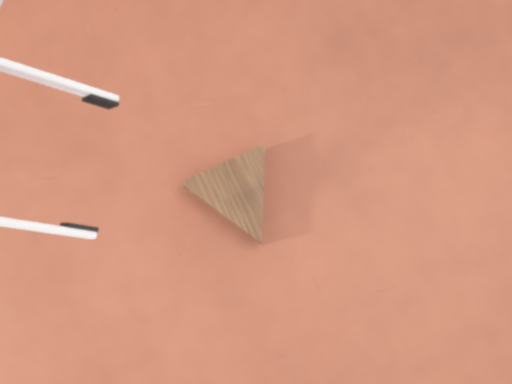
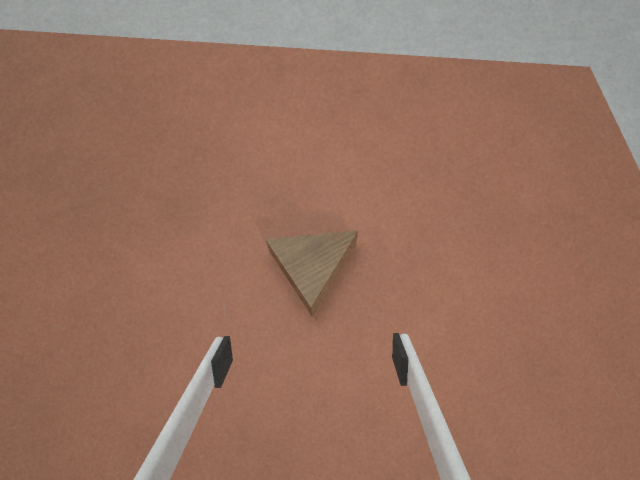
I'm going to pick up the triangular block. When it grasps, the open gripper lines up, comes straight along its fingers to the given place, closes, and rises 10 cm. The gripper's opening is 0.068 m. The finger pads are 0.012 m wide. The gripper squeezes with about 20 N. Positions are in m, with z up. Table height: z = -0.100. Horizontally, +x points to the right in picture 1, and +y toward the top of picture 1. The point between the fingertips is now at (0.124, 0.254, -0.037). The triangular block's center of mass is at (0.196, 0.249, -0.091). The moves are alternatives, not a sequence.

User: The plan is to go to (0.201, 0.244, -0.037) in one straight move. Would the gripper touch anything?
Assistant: No.

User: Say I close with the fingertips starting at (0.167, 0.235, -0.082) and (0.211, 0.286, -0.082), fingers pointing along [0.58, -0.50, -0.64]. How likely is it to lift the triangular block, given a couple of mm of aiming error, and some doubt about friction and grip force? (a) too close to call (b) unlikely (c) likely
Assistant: b
